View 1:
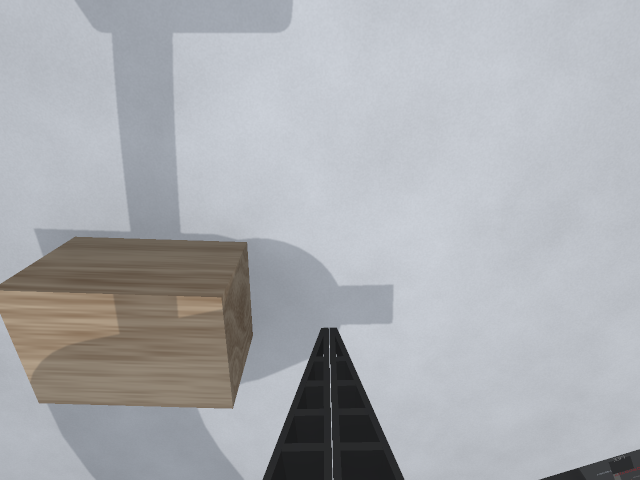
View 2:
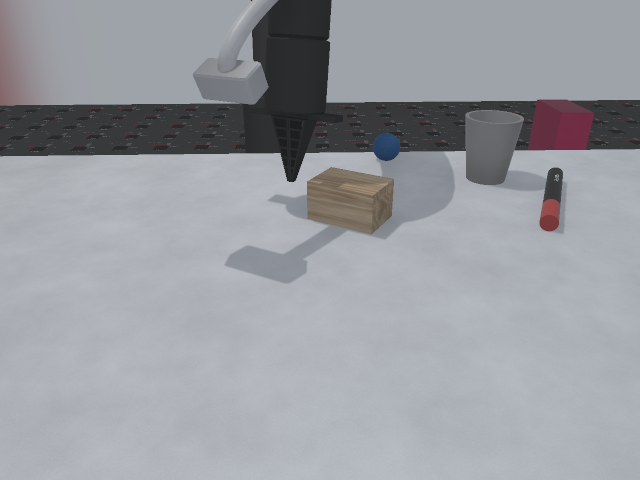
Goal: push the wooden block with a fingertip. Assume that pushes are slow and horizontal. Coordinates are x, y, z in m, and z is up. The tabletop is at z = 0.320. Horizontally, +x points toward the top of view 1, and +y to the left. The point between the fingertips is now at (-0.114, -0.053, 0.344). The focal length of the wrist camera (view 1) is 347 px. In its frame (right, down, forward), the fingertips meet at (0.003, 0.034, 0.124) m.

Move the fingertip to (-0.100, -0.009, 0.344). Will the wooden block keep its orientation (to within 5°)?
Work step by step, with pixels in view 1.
The push goes from (329, 334) to (200, 302).
In view 1, it goes mostly left.
The center of mass is at (149, 317). Projected to the push's height, it's at (142, 326).
The push's line passes above the center of mass.
Pushing left, above the center of mass, turns it counterclockwise.
Answer: No.

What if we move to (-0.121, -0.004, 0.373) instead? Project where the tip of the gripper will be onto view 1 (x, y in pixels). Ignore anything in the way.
(159, 421)
